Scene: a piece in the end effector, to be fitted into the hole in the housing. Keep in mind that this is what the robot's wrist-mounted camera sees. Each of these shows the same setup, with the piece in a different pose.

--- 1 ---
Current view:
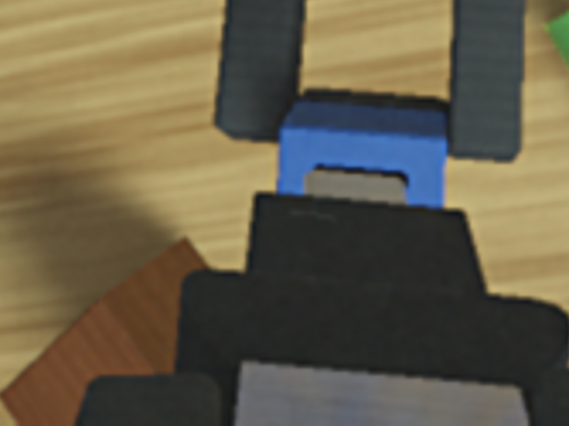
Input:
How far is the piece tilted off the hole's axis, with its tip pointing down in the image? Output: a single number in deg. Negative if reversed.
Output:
-5.5
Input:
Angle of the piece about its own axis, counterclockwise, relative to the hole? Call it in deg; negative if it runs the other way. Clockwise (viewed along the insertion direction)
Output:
-1.5
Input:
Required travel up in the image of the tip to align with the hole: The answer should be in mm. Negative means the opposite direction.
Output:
-1.8
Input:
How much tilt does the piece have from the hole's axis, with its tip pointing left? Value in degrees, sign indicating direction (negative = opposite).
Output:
4.9
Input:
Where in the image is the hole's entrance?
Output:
[360, 177]

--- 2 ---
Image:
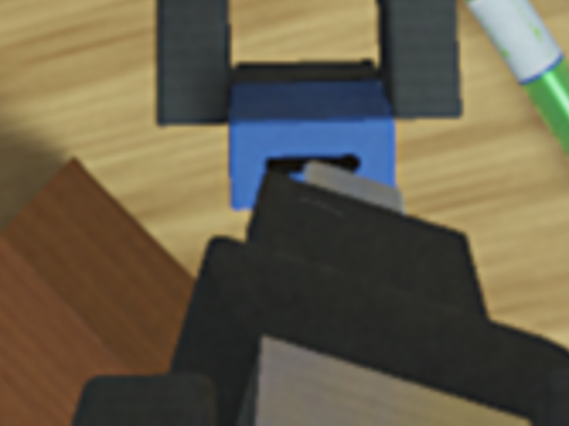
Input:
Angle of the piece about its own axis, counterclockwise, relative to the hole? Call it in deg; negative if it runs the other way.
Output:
-18.3
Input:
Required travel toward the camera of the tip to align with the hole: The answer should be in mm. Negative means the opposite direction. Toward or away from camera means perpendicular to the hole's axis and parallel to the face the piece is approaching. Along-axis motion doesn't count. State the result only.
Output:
-1.0
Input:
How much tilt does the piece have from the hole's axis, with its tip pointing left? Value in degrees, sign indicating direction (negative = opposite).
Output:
-2.0
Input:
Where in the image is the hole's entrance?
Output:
[312, 164]

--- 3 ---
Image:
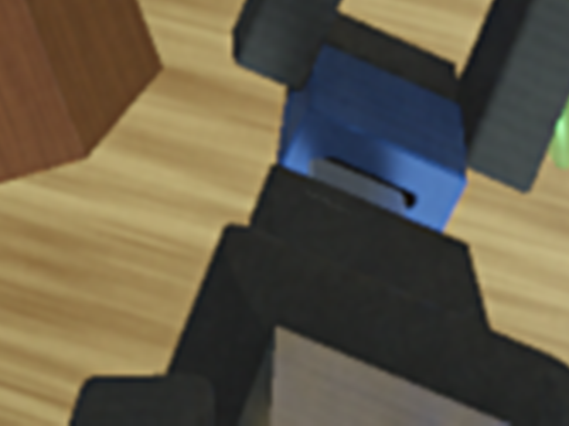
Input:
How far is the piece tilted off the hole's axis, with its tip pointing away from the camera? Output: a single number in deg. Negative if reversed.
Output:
11.7
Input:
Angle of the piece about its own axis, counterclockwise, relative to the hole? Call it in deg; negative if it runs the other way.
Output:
2.3
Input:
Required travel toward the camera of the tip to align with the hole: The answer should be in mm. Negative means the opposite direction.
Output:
-0.7
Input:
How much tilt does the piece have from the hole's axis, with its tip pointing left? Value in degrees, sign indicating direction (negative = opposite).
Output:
2.2
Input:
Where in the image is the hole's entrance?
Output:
[369, 182]

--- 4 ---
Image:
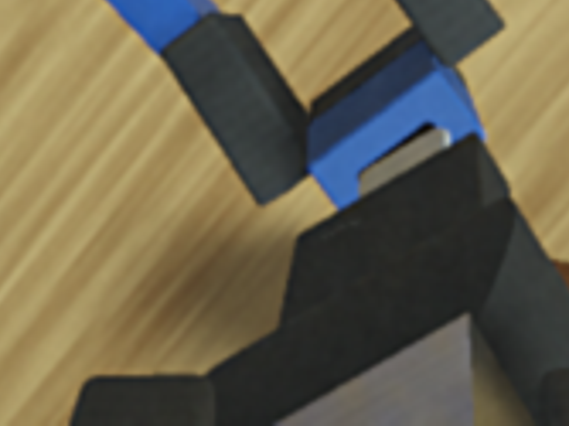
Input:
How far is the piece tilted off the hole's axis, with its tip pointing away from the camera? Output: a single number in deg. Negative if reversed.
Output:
-1.7
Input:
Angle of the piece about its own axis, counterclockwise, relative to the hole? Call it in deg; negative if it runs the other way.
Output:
-5.1
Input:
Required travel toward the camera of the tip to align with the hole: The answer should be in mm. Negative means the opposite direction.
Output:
-4.1
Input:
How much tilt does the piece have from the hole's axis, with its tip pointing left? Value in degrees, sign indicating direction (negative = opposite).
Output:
-4.4
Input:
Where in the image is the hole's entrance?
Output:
[397, 154]

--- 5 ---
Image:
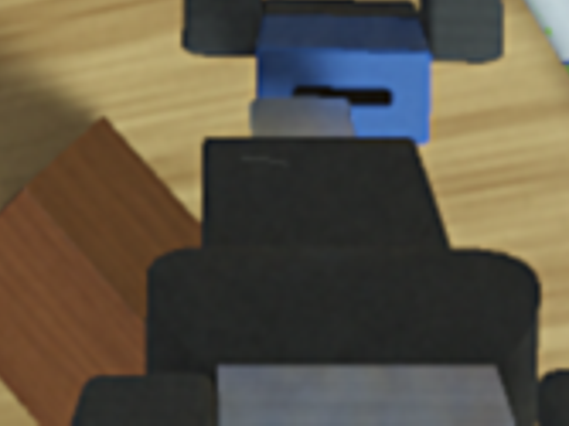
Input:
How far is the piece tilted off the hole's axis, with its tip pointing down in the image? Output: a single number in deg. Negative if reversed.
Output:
-7.0
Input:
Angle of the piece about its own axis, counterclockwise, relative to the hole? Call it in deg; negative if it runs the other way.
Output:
-0.4
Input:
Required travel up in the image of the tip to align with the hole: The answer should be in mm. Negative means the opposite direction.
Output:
0.3
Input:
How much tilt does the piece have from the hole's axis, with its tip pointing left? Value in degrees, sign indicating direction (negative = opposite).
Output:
4.4
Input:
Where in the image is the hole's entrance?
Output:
[342, 96]

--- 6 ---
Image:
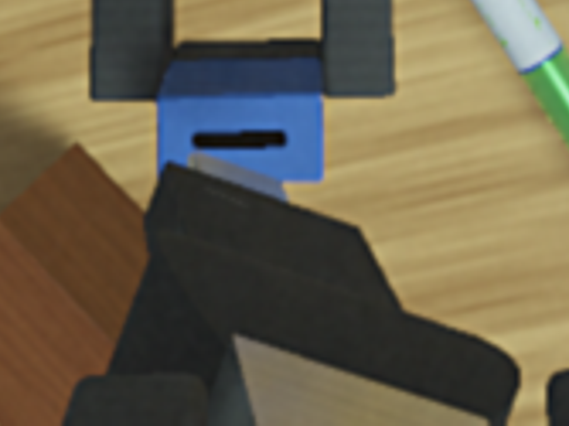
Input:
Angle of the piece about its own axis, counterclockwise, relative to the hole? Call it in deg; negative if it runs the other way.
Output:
-22.7
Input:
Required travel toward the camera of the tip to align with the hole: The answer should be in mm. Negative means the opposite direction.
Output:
0.0
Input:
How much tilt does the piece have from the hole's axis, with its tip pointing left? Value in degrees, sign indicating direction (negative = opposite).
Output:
9.6
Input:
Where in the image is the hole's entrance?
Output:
[239, 139]

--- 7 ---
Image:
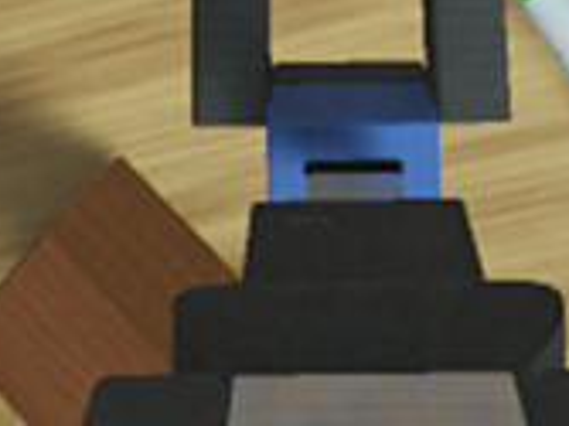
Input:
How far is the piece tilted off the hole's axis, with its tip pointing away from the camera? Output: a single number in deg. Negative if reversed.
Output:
0.0
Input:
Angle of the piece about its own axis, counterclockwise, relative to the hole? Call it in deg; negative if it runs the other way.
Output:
0.0
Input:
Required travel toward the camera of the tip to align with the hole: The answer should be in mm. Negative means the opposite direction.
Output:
0.1
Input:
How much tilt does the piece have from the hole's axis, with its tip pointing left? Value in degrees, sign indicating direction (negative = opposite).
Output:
0.0
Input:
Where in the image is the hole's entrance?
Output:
[353, 169]

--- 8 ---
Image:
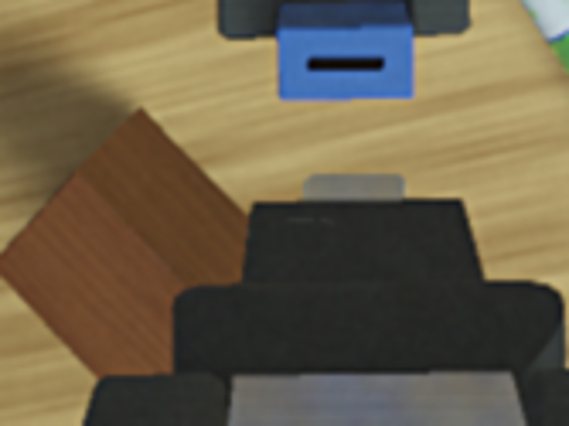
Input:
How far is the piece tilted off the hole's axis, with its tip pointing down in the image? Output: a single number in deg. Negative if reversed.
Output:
0.0
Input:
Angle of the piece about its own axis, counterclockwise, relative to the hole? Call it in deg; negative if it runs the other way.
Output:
0.0
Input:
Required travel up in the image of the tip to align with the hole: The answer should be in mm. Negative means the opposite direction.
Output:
0.0
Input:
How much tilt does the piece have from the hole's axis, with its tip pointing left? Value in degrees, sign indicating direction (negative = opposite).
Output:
0.0
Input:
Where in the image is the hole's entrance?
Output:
[345, 63]
